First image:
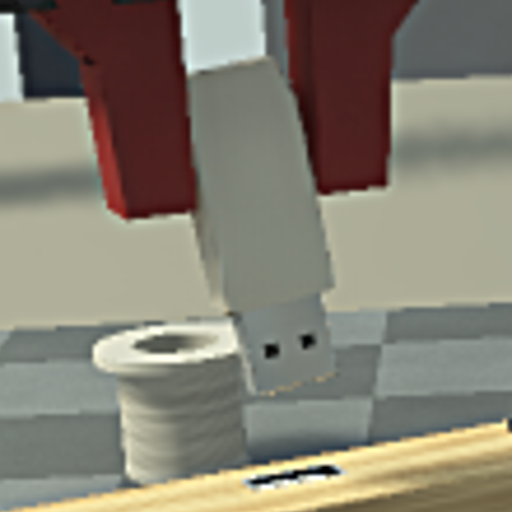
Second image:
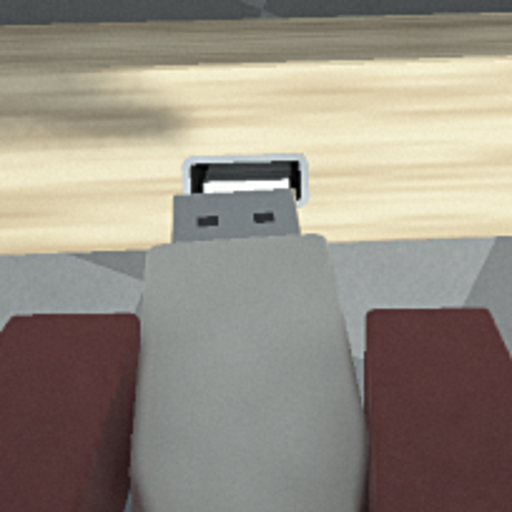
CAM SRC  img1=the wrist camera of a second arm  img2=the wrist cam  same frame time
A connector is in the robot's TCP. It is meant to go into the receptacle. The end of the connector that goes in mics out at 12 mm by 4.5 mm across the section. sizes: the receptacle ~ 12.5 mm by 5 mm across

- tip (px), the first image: [293, 383]
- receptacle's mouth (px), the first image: [294, 476]
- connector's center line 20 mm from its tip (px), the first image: [262, 242]
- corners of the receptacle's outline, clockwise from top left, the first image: [246, 479], [329, 464], [341, 473], [257, 489]
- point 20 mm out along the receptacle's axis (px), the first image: [283, 339]
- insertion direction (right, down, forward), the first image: [0.06, 0.96, 0.27]
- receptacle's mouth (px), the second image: [245, 182]
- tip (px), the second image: [234, 209]
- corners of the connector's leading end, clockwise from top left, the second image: [172, 193], [294, 186], [294, 225], [174, 233]
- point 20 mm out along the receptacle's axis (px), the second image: [230, 267]
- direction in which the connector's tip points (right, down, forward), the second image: [-0.17, -0.34, 0.92]
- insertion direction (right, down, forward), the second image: [-0.06, -0.26, 0.96]
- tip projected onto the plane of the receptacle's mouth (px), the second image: [245, 154]
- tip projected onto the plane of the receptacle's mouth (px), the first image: [301, 483]
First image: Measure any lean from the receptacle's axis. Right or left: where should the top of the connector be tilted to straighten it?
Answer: right
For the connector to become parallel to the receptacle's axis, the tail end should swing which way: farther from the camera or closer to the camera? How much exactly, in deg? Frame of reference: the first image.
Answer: 3 deg closer
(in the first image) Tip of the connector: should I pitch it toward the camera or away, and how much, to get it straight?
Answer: Away, 3°
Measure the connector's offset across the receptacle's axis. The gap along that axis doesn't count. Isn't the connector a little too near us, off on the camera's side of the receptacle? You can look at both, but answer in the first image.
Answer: Yes
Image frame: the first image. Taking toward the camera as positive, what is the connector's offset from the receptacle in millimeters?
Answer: 3.2 mm
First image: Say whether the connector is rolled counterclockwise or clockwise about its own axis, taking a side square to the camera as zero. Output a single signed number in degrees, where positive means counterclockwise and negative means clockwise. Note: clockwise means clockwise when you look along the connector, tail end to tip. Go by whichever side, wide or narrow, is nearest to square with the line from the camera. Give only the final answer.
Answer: 15
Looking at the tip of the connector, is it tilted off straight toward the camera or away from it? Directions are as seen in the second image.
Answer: Toward
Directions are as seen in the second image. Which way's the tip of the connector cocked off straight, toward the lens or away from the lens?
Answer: Toward
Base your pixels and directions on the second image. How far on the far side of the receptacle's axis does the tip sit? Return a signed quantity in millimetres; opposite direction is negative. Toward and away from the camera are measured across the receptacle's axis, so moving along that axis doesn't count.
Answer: -3.3
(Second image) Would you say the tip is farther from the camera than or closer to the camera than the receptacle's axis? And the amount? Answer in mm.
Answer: 3.3 mm closer
